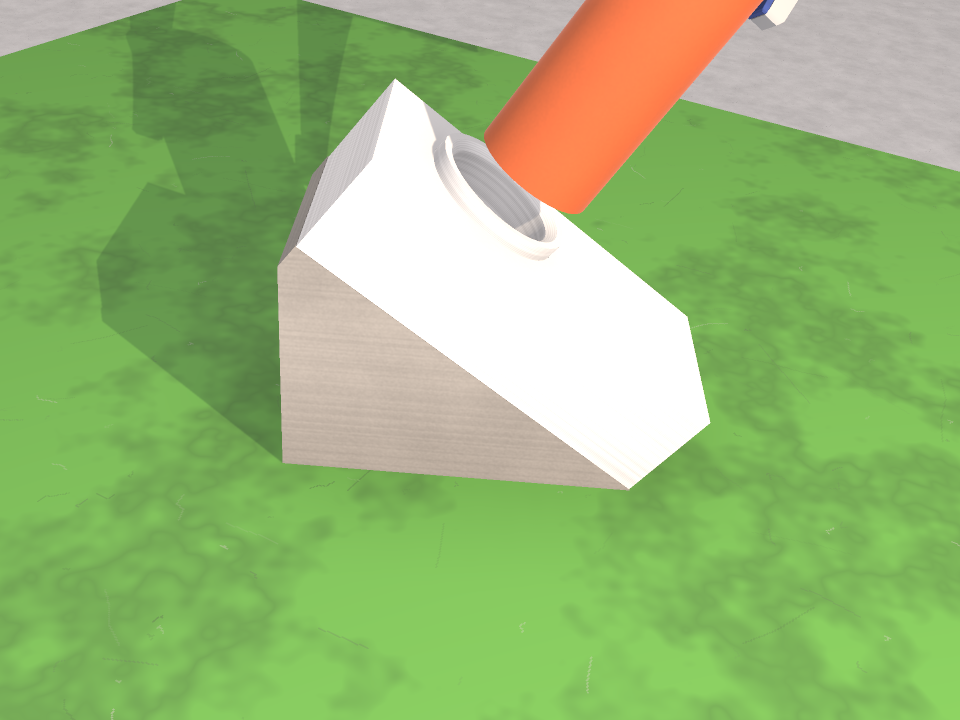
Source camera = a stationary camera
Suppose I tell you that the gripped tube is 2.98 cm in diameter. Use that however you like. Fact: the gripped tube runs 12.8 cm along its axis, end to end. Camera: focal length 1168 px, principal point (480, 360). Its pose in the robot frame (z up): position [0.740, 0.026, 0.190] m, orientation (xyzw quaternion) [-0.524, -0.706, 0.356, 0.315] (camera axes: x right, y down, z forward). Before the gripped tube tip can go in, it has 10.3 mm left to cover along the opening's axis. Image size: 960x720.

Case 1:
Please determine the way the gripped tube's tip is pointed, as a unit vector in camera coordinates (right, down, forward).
[-0.58, 0.67, 0.47]
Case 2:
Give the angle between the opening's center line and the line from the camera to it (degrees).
71°
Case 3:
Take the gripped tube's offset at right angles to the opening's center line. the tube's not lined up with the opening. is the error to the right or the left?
to the right
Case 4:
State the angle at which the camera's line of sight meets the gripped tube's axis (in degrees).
71°
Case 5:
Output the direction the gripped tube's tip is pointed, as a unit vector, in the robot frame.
[0.11, -0.51, -0.85]
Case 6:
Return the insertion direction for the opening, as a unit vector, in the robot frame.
[0.13, -0.58, -0.80]
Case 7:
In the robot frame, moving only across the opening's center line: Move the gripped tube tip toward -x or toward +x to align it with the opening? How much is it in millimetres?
-x, 4.8 mm
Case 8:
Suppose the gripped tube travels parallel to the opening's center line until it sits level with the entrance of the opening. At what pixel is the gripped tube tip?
(506, 199)
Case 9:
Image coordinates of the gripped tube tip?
(535, 170)
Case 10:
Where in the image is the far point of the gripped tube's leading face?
(548, 155)
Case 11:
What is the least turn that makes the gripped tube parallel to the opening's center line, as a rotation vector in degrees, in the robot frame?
[-5, -1, 0]
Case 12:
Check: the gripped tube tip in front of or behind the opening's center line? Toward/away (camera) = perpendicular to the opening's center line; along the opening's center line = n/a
in front
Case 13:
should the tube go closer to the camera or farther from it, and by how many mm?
farther from the camera, 4.7 mm
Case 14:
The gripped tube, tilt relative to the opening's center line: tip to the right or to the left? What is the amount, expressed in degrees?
right, 5°
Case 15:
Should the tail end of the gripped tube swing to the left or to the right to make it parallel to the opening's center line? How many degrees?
right, 5°
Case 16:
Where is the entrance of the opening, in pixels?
(505, 190)
